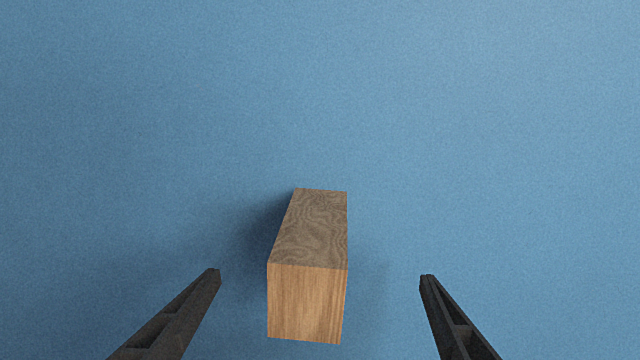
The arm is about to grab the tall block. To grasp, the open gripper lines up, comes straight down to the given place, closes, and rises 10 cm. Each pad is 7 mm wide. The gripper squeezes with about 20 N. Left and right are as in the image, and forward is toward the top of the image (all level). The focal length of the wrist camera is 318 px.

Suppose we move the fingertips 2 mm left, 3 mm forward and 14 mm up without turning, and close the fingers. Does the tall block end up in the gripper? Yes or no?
Yes

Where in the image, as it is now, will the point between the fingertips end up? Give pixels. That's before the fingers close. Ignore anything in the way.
(308, 297)

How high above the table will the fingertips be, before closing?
53 mm
